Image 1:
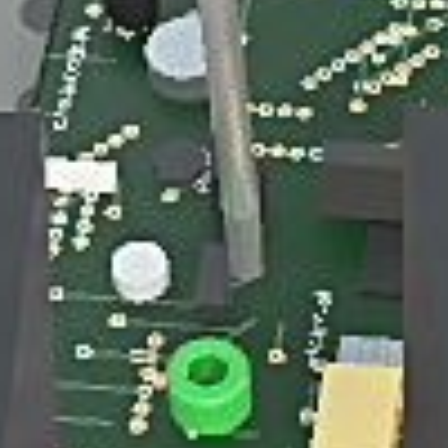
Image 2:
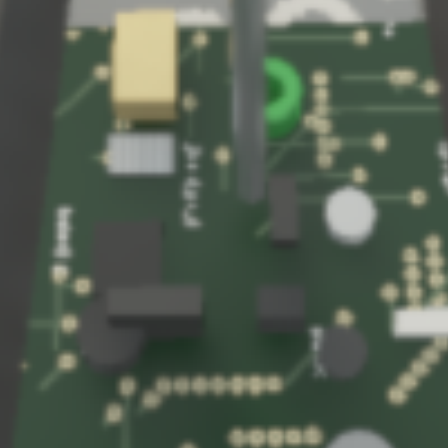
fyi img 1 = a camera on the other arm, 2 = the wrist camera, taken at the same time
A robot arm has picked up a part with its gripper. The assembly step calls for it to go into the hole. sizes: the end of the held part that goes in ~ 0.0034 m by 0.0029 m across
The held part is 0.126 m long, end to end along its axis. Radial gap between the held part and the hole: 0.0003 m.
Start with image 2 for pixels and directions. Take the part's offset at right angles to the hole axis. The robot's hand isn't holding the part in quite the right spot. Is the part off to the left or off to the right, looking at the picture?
It's off to the left.
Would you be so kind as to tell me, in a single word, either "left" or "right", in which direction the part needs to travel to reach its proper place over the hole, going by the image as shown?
right
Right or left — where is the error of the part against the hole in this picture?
Left
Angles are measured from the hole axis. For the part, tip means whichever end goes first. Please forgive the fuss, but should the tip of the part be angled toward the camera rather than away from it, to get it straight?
No
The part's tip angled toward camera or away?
toward
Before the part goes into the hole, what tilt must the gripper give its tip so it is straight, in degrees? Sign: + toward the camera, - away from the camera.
-2.6°
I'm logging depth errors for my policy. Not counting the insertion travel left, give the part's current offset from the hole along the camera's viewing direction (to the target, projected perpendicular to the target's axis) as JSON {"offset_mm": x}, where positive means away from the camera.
{"offset_mm": -11.5}
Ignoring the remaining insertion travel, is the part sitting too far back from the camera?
No.
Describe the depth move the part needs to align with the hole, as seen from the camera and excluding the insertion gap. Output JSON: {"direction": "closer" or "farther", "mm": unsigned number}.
{"direction": "farther", "mm": 11.5}
